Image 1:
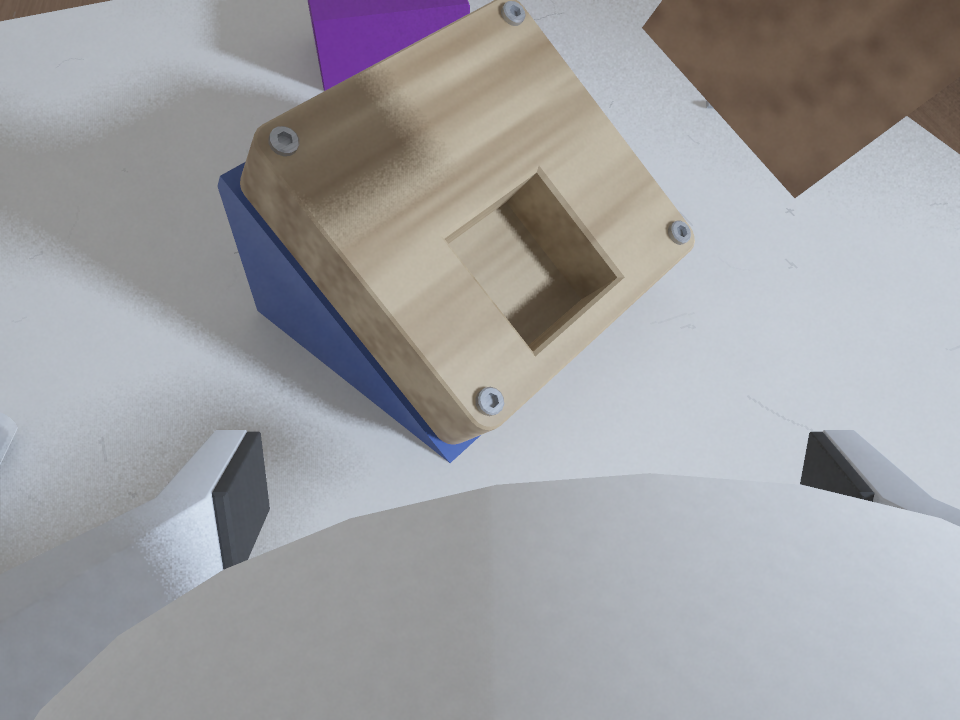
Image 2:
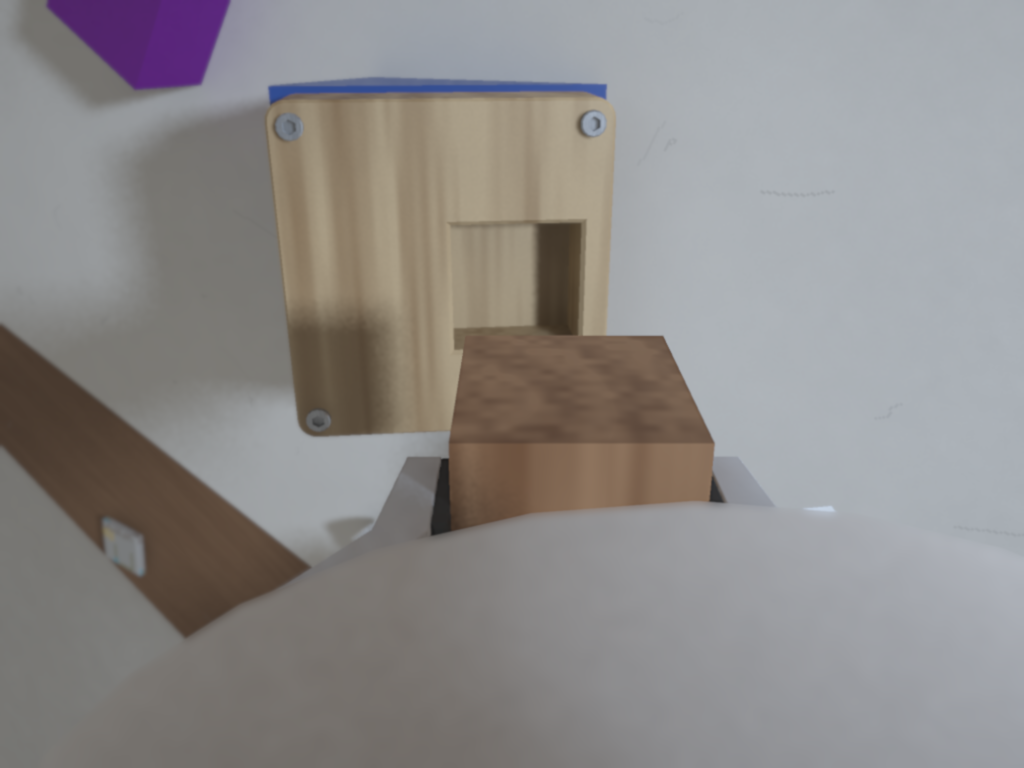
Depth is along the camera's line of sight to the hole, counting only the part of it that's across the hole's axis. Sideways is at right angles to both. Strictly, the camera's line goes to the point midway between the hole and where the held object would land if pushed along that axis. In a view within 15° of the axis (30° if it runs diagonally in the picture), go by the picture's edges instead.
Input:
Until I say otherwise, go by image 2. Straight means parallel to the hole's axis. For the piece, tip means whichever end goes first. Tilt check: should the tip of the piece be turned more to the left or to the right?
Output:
left
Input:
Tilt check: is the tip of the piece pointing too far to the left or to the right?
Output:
right
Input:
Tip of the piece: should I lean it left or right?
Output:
Left.
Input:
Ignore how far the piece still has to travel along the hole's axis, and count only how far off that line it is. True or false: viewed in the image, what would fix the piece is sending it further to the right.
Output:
True
